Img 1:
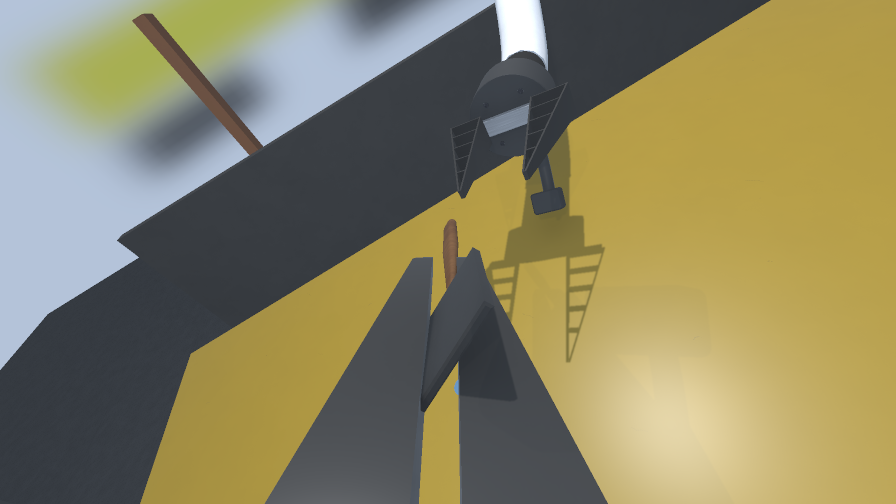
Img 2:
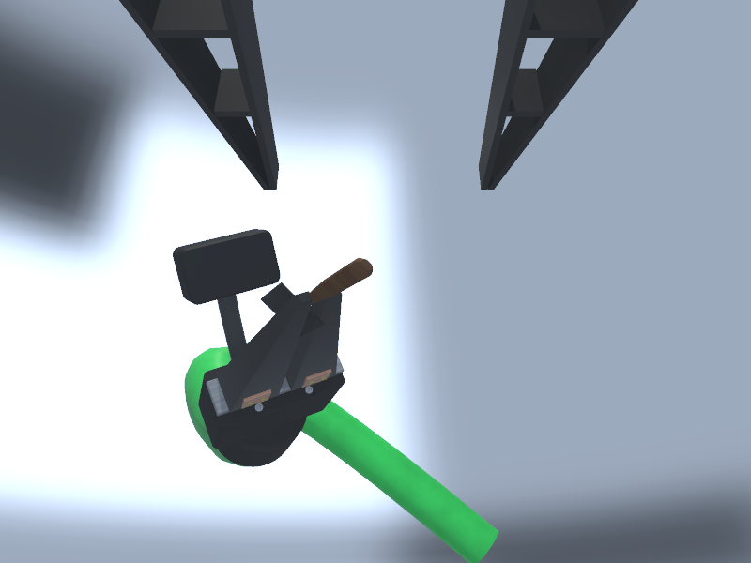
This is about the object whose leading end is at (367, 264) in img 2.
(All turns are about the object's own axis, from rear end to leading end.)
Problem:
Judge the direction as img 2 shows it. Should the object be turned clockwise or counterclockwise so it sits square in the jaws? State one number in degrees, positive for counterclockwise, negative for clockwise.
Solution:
-29.7

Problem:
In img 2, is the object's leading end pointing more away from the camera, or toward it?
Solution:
toward

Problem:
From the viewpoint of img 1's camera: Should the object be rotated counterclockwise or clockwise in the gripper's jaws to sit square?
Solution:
counterclockwise
